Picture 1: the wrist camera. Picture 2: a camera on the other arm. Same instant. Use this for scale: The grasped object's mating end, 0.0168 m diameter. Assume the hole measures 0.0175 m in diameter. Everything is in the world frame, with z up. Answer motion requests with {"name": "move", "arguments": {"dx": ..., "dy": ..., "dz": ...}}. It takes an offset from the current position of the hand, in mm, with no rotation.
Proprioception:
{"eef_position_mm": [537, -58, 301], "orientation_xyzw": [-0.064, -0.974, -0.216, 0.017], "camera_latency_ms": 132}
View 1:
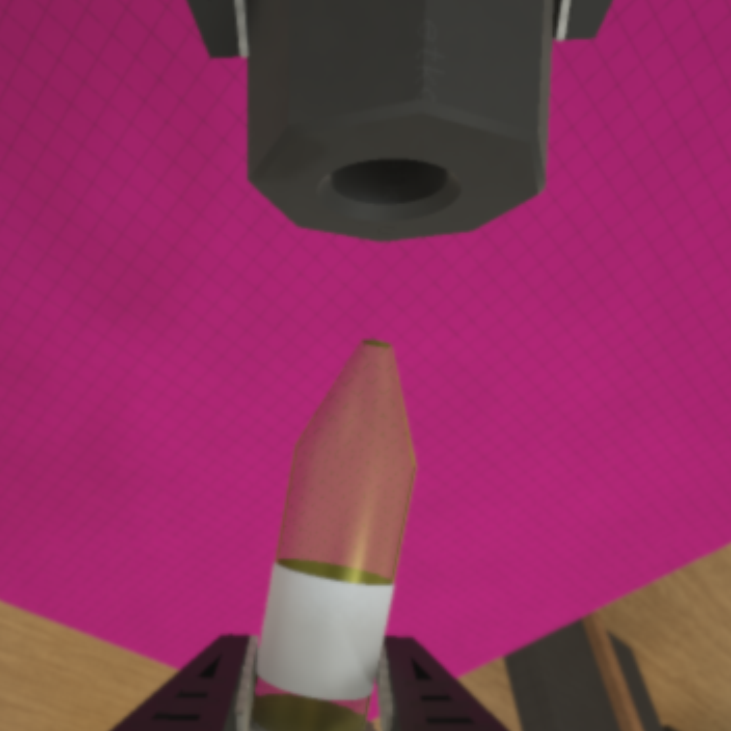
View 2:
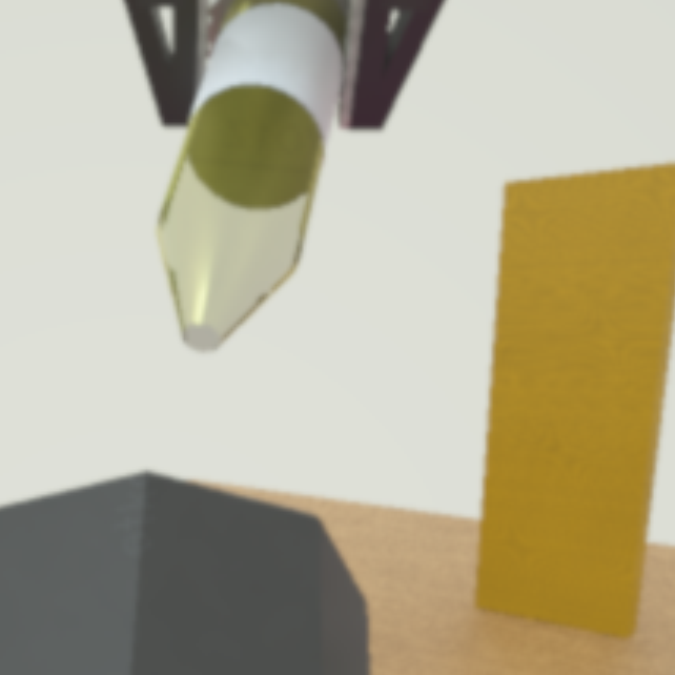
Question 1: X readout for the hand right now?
537
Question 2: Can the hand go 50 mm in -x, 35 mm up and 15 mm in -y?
{"name": "move", "arguments": {"dx": -50, "dy": -15, "dz": 35}}
